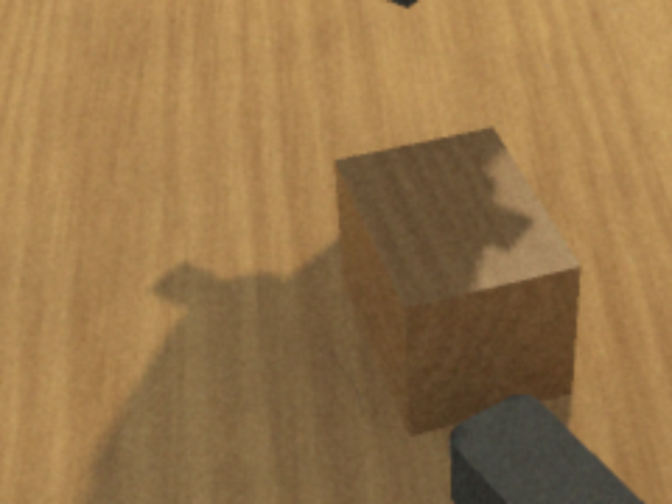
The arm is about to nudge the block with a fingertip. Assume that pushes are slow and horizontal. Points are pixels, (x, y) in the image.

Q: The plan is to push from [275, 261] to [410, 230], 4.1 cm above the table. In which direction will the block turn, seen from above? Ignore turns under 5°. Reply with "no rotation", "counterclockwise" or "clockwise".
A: no rotation
